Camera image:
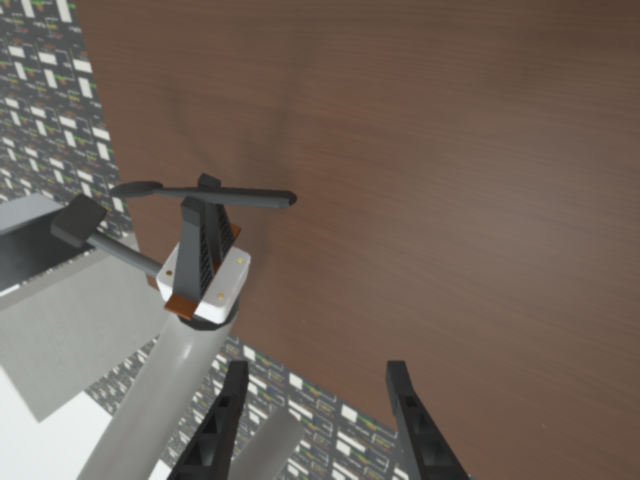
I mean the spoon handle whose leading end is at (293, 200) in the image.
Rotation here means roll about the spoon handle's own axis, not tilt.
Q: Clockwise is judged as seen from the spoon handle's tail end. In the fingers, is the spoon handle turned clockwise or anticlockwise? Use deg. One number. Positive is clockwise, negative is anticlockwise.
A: -26
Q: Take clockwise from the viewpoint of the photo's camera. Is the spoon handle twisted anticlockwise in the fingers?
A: no
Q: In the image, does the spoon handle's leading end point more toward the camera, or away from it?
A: toward
